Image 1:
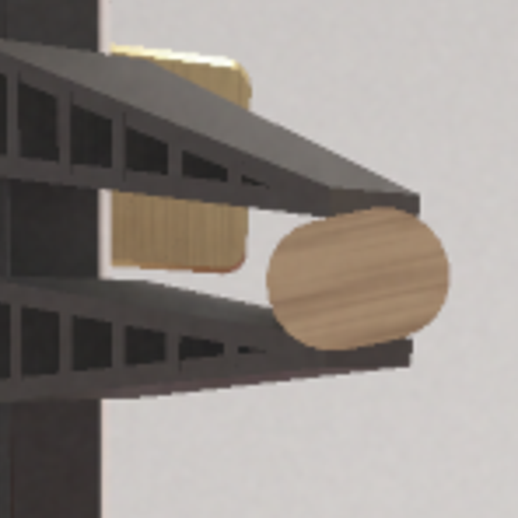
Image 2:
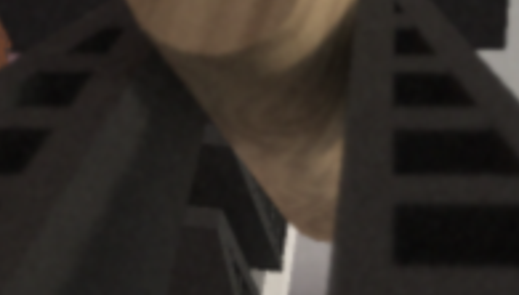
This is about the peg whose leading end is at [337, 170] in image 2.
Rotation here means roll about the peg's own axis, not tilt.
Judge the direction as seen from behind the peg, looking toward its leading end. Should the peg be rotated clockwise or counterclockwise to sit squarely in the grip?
Counterclockwise
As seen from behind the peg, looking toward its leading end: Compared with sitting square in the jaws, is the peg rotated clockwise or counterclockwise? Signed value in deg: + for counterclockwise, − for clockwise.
-16
